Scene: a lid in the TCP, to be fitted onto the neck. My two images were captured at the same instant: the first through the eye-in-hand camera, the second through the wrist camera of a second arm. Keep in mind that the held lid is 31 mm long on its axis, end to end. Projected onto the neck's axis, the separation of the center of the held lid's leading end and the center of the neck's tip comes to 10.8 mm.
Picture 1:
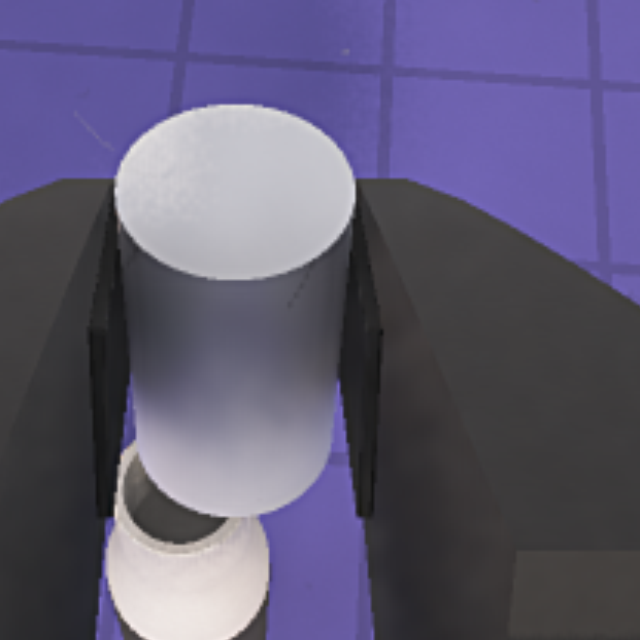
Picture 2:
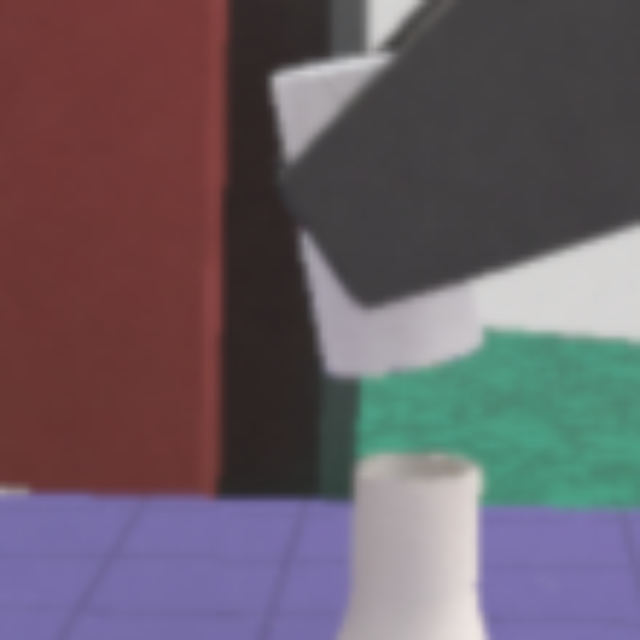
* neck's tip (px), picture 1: (180, 488)
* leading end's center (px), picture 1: (234, 432)
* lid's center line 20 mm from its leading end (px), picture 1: (234, 287)
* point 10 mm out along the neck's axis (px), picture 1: (175, 449)
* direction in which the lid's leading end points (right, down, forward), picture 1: [0.00, 0.67, 0.74]
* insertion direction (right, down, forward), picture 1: [0.01, 0.51, 0.86]
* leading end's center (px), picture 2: (406, 354)
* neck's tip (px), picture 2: (417, 466)
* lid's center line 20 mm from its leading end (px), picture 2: (372, 169)
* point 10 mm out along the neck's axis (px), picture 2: (420, 371)
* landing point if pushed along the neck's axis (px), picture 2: (403, 455)
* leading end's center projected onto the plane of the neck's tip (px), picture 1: (234, 475)
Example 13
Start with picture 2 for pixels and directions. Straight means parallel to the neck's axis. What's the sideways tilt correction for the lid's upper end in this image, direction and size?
Right, 12°
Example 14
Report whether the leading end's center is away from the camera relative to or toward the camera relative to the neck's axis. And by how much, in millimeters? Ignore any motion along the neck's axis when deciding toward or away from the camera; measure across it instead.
4.9 mm away
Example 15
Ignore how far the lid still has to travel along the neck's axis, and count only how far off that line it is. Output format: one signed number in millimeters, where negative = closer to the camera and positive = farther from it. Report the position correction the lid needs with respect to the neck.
-4.9
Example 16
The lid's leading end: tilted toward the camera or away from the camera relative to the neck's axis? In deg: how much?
0 degrees
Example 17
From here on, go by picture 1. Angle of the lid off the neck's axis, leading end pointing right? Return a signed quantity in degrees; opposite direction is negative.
-1
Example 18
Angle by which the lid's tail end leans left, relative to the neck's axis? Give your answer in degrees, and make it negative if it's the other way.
-1
